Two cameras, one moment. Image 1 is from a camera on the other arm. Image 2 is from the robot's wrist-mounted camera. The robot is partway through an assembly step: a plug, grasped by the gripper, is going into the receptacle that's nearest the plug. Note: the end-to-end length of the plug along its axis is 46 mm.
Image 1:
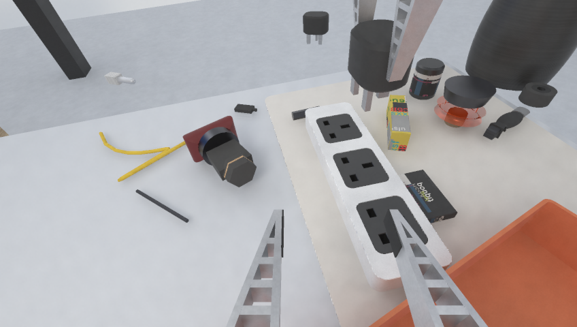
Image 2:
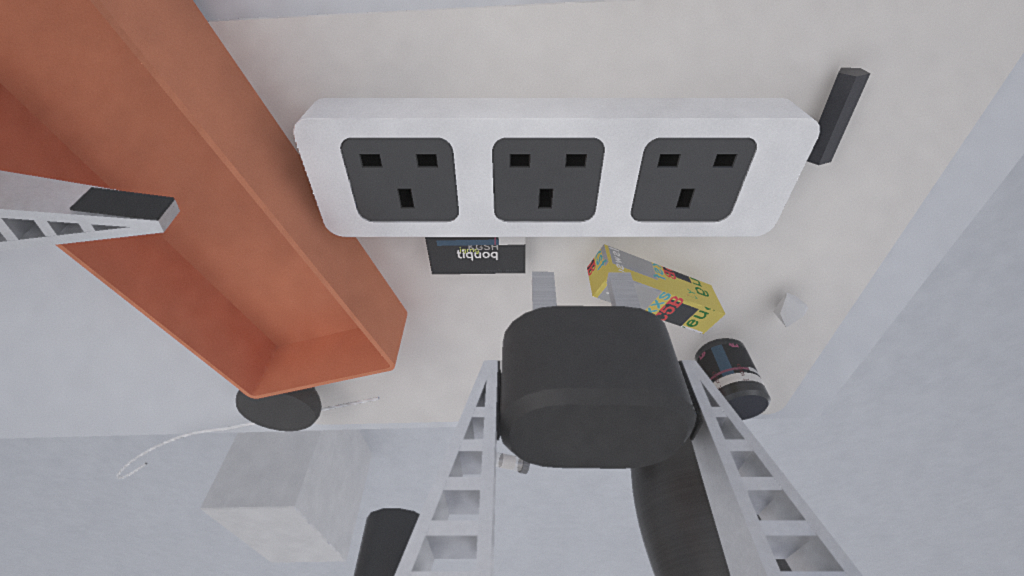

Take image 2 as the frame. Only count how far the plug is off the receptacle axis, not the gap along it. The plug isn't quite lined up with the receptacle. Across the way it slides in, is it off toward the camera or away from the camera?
away
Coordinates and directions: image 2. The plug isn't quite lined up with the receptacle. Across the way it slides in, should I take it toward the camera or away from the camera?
toward
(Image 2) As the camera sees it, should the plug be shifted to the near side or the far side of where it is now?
the near side
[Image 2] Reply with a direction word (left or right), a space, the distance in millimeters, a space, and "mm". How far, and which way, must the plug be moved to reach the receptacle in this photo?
left 5.1 mm
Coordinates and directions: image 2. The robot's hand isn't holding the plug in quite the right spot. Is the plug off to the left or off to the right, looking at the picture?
It's off to the right.
